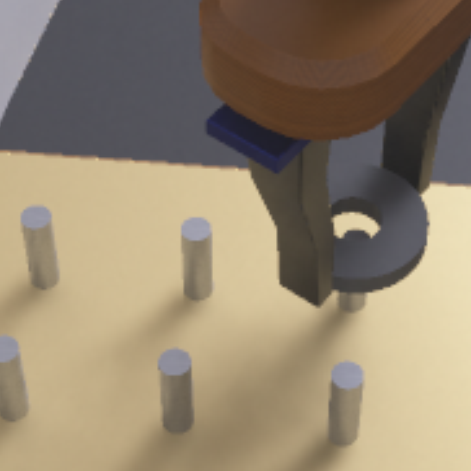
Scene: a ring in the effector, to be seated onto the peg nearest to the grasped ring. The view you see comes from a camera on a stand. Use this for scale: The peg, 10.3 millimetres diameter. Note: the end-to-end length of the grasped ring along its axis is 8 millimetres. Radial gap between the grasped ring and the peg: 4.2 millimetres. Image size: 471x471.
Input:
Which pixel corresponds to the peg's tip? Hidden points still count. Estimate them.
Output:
(356, 240)

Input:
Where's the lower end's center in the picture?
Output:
(352, 234)

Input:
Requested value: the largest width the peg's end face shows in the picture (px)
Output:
31 px

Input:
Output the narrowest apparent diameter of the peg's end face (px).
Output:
24 px

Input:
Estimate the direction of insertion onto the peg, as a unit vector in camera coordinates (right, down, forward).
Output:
[-0.04, 0.68, 0.73]

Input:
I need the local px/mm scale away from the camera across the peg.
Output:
2.3

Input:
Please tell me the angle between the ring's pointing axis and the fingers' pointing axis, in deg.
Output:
0.0°

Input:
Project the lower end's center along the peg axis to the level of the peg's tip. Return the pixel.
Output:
(352, 238)

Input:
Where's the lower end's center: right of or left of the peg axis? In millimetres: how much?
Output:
left, 1.5 mm

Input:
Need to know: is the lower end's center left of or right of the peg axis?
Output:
left

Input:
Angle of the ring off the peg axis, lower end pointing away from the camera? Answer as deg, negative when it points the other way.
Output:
0.2

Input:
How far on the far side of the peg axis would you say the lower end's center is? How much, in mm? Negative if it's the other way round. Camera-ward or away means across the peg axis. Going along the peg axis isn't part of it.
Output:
0.9
